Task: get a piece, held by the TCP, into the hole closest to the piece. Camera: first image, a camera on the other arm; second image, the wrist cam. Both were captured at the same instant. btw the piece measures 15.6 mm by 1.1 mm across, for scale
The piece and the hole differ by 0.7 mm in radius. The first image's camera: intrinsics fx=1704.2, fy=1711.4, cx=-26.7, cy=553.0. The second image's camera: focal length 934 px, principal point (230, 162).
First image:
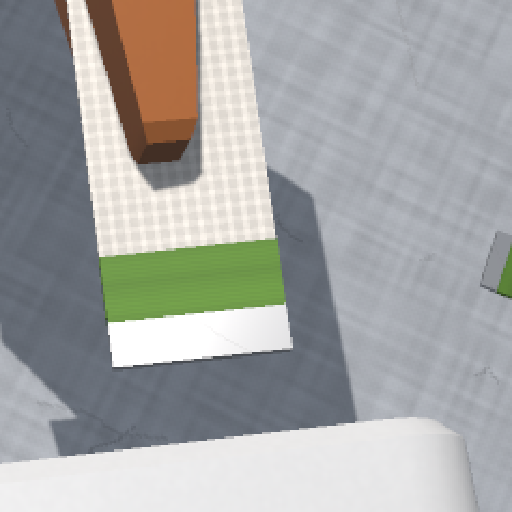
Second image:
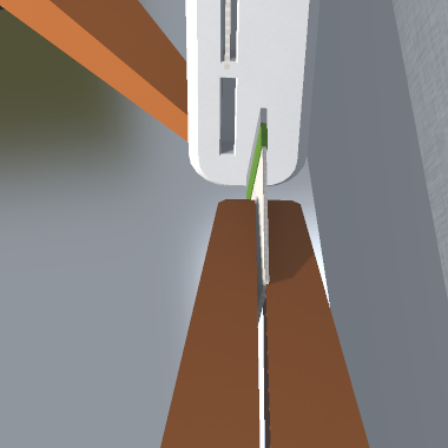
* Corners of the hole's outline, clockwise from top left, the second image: (221, 78), (235, 79), (234, 154), (221, 154)
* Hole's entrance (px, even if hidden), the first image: (253, 448)
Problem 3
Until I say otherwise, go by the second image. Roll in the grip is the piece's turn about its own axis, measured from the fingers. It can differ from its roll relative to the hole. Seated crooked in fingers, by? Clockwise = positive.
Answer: +7°
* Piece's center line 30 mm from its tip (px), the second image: (257, 273)
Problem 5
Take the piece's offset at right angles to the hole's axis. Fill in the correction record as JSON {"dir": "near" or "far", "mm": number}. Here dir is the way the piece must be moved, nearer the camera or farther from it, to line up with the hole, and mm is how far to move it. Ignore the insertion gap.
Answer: {"dir": "far", "mm": 1.5}
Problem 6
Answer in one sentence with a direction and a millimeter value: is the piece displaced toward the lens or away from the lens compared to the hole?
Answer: It is displaced 1.5 mm toward the lens.
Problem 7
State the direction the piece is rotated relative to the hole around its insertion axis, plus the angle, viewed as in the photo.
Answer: clockwise, 7°
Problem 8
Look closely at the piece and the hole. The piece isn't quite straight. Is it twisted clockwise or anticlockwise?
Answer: clockwise
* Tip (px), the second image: (256, 143)
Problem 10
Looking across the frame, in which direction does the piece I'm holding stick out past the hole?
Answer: To the right.
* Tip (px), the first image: (202, 359)
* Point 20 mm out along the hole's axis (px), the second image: (226, 190)
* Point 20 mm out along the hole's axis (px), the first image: (214, 220)
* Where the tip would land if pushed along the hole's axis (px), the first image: (220, 464)
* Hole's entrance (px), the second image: (228, 118)
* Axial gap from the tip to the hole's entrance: 9.4 mm
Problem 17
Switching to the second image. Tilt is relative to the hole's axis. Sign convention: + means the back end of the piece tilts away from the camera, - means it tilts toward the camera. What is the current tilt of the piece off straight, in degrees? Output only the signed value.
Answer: +2
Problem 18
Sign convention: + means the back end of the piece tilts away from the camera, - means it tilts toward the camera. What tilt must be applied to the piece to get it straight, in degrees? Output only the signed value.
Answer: -2
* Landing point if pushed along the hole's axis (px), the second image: (255, 111)
